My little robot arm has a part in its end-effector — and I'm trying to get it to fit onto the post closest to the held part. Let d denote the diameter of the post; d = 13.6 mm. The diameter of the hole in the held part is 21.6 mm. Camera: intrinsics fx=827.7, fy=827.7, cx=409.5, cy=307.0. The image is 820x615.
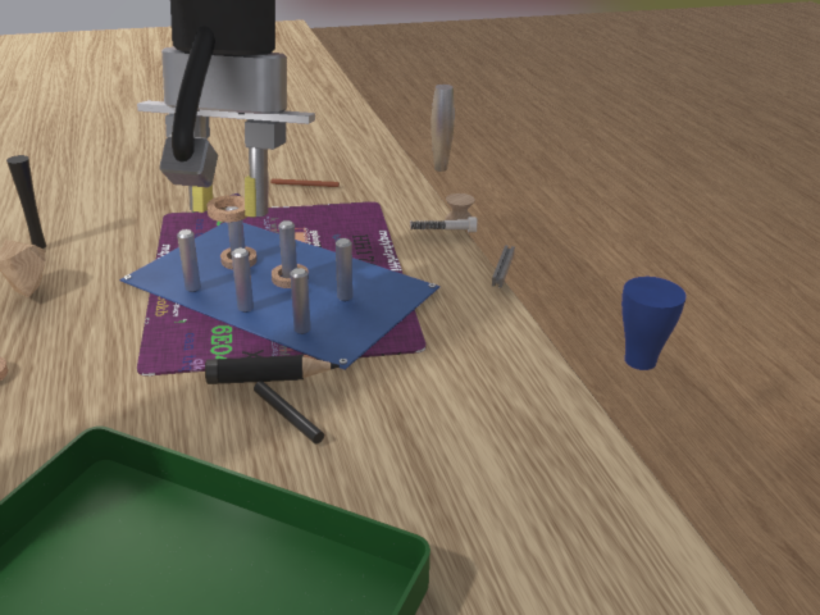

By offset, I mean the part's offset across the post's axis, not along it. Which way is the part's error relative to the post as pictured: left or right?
Left
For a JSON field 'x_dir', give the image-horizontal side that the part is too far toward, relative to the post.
left
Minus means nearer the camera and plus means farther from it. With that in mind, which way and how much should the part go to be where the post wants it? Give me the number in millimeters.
+12 mm
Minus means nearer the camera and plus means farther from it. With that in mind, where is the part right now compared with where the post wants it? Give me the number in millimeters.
-12 mm
